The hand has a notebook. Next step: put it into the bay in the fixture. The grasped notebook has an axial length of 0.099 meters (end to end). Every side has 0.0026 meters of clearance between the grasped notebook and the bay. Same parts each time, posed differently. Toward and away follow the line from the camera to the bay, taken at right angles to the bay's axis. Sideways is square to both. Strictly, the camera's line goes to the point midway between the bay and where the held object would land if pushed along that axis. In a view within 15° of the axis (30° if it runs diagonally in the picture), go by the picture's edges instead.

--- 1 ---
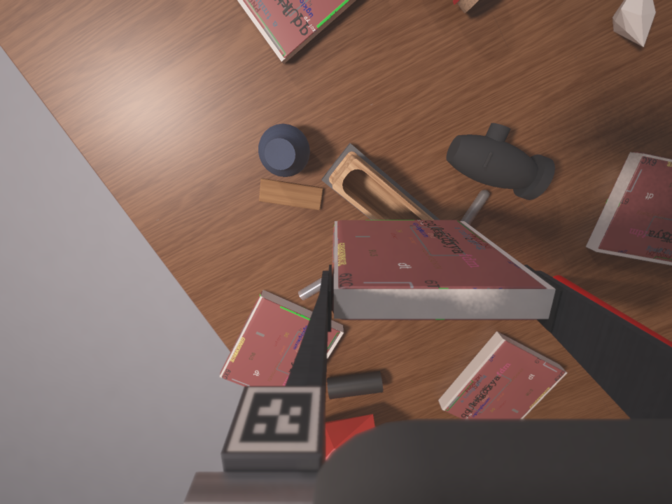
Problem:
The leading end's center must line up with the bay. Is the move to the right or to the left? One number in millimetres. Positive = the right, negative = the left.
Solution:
2.5

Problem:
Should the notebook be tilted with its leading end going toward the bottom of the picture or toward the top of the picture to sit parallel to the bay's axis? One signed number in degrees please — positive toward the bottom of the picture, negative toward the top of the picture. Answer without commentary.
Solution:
-1

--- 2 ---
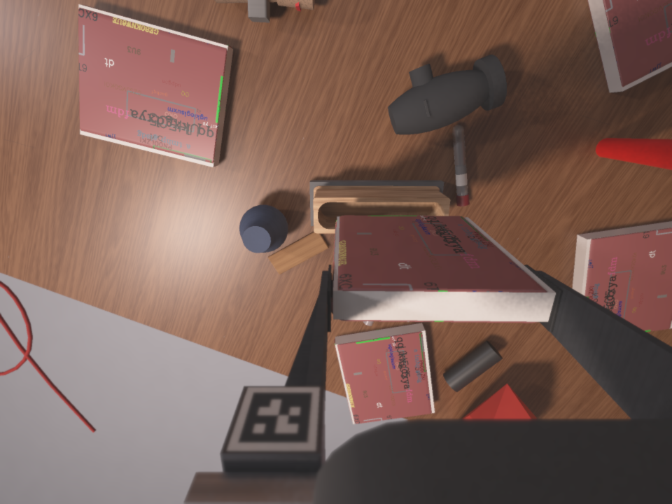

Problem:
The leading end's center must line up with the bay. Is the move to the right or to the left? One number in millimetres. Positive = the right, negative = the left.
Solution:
-8.5

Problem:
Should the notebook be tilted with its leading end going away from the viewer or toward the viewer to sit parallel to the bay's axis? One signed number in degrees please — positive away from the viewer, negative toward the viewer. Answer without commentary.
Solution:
1

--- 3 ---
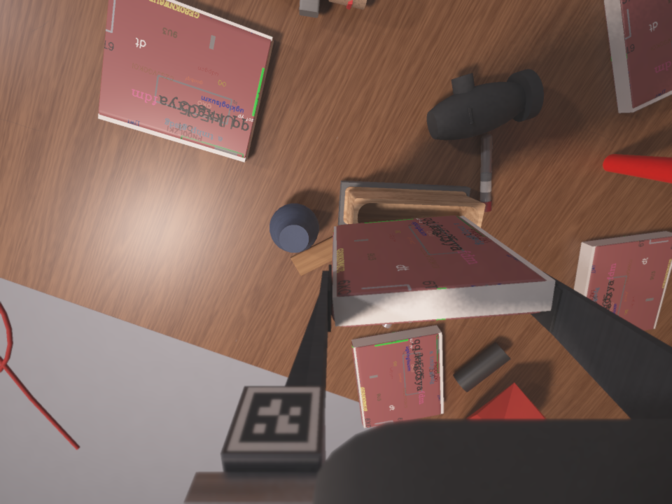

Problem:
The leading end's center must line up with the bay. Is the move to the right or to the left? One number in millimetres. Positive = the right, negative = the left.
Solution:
22.0

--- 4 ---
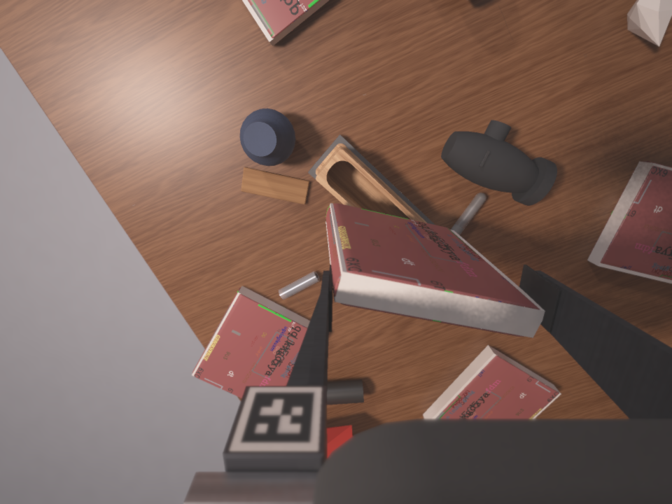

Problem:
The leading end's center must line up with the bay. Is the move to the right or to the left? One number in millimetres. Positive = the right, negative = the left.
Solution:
-1.0

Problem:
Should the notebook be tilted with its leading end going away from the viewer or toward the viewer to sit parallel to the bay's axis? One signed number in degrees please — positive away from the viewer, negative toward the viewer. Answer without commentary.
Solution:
4

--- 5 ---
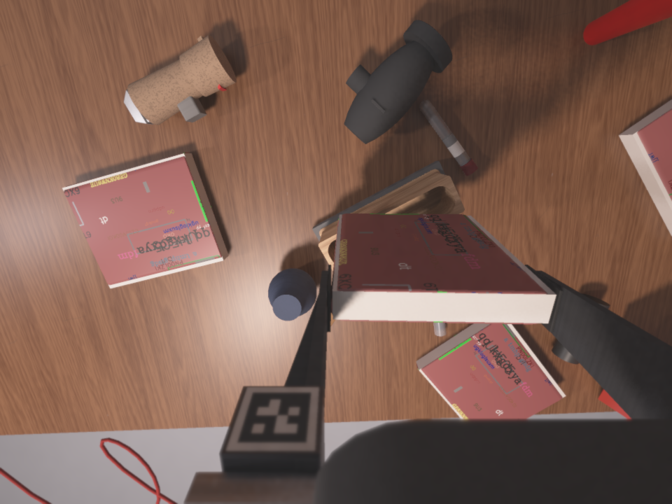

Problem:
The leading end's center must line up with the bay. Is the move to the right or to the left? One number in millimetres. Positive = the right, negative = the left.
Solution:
-8.0

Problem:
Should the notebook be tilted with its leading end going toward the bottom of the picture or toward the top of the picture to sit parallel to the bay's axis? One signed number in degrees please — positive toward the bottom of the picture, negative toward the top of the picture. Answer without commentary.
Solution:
6

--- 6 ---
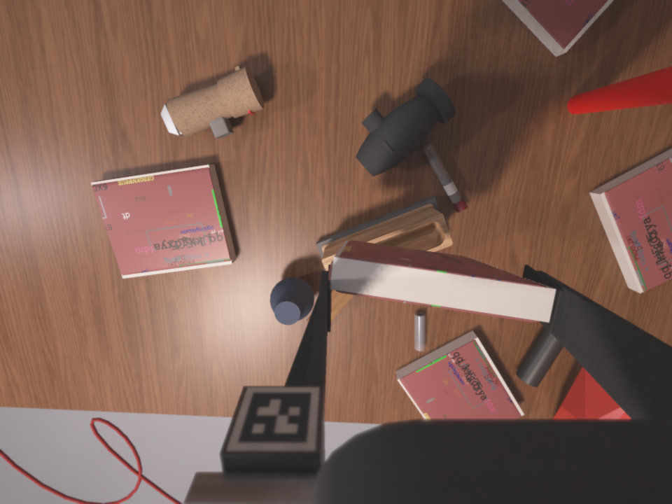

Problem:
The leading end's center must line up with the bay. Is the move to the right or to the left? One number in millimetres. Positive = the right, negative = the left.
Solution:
-10.2

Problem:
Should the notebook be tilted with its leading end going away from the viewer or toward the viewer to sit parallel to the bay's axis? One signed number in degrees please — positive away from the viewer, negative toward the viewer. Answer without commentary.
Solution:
-11

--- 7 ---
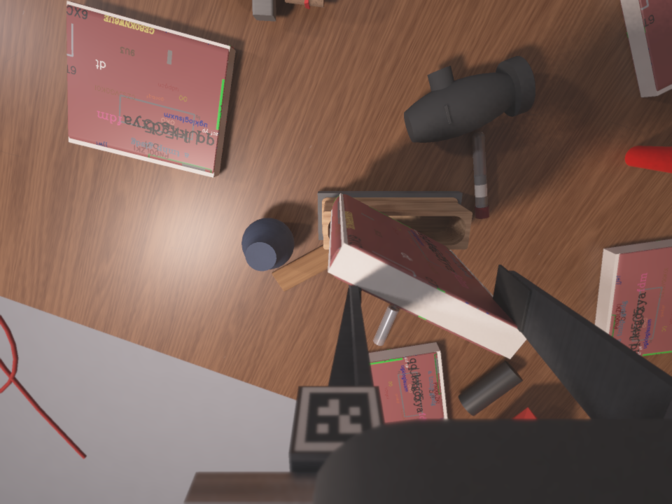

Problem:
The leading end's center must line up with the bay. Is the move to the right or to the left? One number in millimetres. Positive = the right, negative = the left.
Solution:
2.5

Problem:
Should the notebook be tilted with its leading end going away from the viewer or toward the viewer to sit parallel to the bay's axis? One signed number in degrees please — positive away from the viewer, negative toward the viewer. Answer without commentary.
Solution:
0
